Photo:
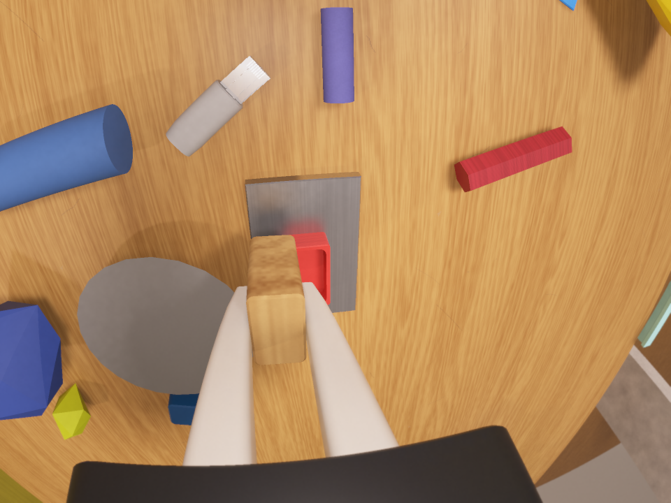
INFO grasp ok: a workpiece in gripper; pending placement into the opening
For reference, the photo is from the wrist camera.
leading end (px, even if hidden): x=273, y=266
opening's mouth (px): x=305, y=279
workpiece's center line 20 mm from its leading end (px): x=275, y=292
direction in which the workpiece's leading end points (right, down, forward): [-0.17, -0.46, 0.87]
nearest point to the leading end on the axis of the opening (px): x=306, y=282
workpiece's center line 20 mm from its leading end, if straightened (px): x=276, y=295
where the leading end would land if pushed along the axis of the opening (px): x=273, y=263
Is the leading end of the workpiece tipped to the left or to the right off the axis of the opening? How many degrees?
1° right
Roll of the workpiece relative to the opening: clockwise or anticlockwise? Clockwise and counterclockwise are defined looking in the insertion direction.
clockwise
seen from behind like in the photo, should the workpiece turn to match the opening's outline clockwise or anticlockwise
anticlockwise
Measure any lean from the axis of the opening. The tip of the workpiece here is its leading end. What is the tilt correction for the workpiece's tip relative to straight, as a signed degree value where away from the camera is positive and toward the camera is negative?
-4°
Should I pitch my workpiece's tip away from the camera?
No.
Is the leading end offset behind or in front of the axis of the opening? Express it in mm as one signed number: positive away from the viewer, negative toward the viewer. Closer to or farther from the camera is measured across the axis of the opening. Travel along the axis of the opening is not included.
-10.8
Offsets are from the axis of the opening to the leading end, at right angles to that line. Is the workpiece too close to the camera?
Yes.
